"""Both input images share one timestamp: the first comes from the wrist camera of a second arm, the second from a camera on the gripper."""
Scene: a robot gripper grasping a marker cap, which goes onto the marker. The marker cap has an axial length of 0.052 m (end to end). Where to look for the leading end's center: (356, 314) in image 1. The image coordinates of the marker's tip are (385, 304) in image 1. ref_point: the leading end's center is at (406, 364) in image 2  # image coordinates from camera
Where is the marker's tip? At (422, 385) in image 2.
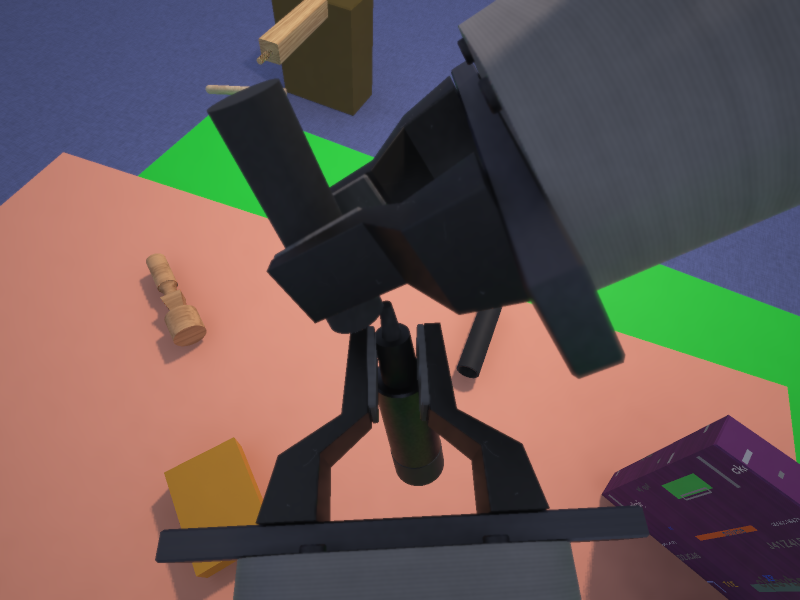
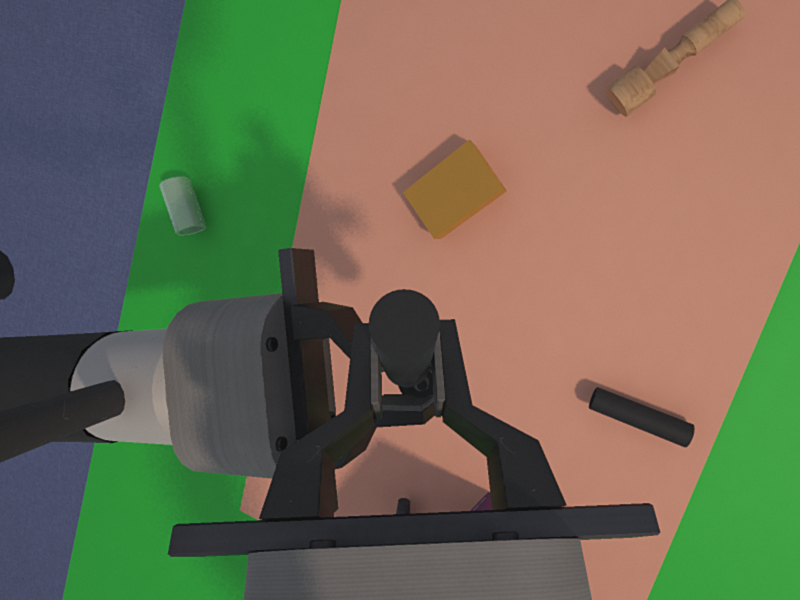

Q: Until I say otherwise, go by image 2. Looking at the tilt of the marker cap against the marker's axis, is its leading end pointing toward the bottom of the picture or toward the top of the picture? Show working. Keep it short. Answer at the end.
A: Leading end at (406, 364)
50 mm back along its center line: (404, 325)
If it were straight, that would be at (406, 373)
The difference has a component of 47.4 px toward the top of the picture
At about 5.19 px/mm, that's 47.4 / 5.19 = 9.1 mm
Its tail end leans asin(9.1 / 50) = 10° that way, so its leading end points toward the bottom of the picture
Answer: Down
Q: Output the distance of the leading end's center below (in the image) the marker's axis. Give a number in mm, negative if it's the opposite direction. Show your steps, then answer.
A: Leading end at (406, 364), marker at (422, 385)
Gap along the axis ≈ 1.3 mm
Pushed straight on, it lands at (406, 364)
Its miss has a component of 21.3 px toward the top of the picture
Scale that way ≈ 3.37 px/mm
Offset = 21.3 / 3.37 = 6.3 mm
Answer: -6.3
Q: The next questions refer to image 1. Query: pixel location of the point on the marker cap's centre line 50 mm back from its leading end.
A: (249, 106)
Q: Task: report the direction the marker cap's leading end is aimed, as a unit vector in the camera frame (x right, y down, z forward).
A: [0.32, 0.76, 0.57]
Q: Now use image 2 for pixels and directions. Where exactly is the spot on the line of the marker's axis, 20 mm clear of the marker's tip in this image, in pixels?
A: (424, 391)
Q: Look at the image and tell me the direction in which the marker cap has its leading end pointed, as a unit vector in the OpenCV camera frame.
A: [0.01, 0.29, 0.96]
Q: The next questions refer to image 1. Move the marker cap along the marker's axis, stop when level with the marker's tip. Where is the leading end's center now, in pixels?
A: (357, 318)
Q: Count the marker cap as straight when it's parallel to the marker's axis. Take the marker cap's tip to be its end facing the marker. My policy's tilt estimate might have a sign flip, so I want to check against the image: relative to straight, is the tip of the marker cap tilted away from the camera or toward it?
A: The tip is tilted toward the camera.
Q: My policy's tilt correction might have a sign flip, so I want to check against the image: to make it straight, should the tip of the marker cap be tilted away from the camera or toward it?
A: The tip should be tilted away from the camera.
